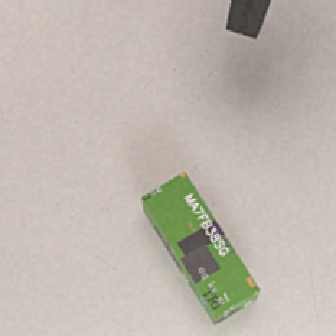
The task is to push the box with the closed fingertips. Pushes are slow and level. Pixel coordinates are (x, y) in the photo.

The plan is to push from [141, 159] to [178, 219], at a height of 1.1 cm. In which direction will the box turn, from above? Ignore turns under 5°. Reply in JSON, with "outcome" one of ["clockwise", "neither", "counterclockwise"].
{"outcome": "neither"}
